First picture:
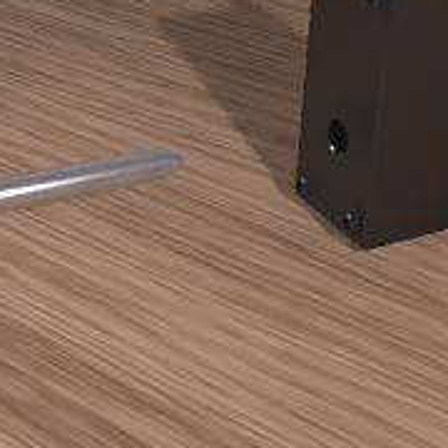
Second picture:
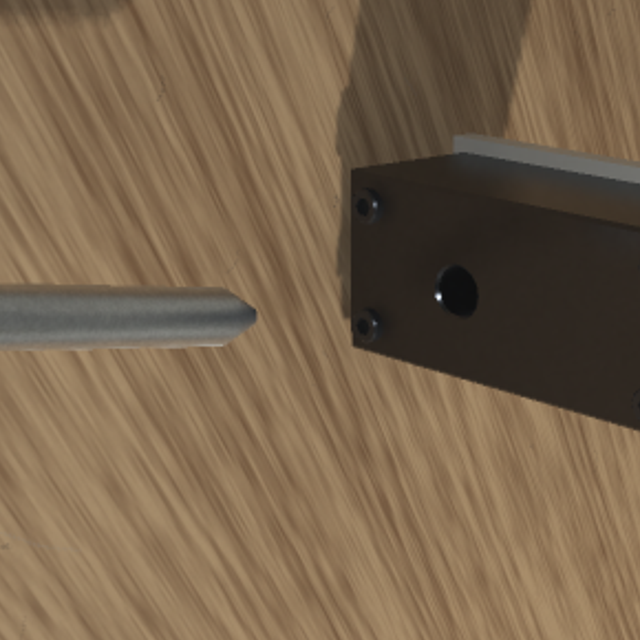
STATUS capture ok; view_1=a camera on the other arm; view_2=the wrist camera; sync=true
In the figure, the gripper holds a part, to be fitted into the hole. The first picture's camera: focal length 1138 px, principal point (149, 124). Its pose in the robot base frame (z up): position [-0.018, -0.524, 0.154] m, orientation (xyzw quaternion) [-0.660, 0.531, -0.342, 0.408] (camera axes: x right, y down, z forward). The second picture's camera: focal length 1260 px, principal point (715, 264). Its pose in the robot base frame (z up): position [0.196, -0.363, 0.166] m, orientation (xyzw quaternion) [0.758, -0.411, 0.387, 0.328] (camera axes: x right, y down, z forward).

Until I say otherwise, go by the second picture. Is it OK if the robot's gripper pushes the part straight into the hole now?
No. Swing the part's tail end 12° down in the image, pivoting on its leading end. Shift the part 4 mm down in the image and 2 mm farther from the camera. Then push it straight in.

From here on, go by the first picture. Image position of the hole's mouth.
(336, 136)

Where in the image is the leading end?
(182, 159)

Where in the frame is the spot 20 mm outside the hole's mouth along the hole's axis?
(268, 150)

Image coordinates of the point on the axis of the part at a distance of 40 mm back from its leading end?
(17, 191)

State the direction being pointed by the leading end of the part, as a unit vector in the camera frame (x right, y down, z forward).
[0.96, -0.18, 0.19]

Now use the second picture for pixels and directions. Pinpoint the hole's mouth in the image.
(456, 291)

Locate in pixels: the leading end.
(251, 316)

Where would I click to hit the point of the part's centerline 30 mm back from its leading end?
(30, 317)

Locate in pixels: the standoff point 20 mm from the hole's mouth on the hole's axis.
(366, 317)

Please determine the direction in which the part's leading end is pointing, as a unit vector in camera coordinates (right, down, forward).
[0.57, 0.03, 0.82]

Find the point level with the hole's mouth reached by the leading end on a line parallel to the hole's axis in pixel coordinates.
(456, 264)

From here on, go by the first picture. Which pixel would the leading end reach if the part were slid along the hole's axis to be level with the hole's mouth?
(326, 129)

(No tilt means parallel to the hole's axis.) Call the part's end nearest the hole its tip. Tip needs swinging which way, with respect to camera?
Away from the camera.

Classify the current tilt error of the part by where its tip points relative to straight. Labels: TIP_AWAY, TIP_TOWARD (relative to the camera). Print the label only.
TIP_TOWARD
